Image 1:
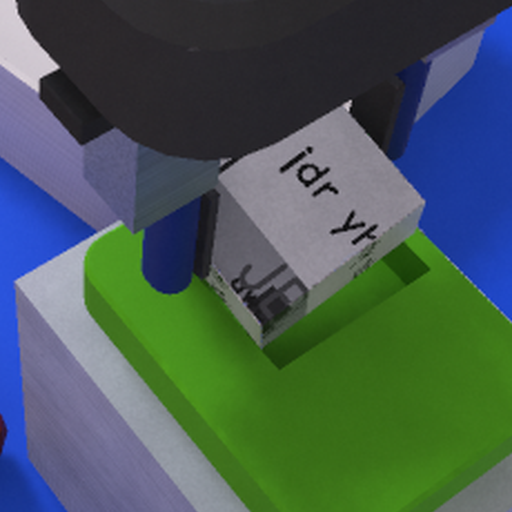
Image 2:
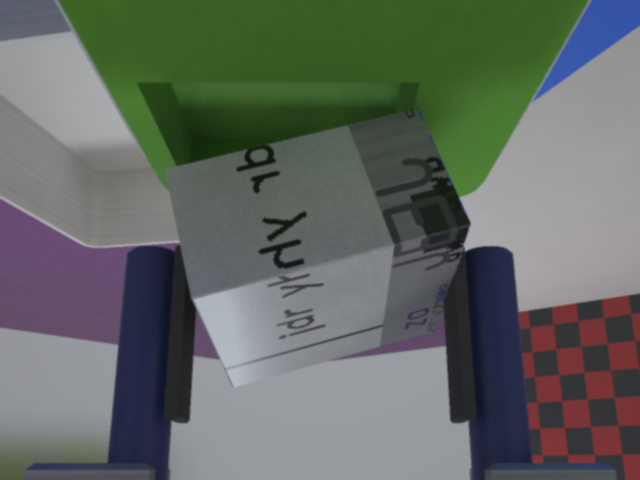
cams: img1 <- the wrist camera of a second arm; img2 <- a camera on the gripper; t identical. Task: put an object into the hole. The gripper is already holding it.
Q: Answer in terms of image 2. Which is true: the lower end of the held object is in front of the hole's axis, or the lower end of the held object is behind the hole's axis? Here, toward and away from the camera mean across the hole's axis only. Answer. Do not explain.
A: Behind
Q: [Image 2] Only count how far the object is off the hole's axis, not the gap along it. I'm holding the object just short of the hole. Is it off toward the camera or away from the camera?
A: It's off away from the camera.
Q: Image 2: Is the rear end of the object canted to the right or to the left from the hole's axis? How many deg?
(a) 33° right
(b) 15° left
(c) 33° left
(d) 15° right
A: d
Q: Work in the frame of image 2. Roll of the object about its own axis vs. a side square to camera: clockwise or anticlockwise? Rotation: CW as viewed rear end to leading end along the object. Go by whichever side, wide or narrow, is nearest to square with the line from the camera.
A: Clockwise
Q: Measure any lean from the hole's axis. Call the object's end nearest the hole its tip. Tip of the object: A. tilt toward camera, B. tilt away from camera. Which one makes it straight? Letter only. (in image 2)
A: A
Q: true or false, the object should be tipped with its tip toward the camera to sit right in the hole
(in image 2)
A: true
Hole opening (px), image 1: (292, 249)
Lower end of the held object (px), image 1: (277, 217)
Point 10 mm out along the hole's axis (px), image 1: (298, 225)
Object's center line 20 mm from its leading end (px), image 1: (278, 190)
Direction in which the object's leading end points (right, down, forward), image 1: [0.07, 0.29, 0.96]
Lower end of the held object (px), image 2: (300, 206)
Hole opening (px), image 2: (285, 145)
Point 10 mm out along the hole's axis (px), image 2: (284, 193)
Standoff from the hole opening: 11.1 mm
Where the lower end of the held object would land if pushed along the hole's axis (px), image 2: (301, 154)
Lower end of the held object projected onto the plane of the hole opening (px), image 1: (272, 244)
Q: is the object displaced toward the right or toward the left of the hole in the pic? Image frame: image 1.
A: toward the left
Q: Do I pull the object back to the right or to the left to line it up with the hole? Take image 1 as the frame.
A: right
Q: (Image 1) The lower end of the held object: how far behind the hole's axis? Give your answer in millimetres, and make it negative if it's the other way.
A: 0.3
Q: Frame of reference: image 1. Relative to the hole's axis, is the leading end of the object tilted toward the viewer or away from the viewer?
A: Away
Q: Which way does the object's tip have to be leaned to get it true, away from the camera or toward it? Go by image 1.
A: Toward
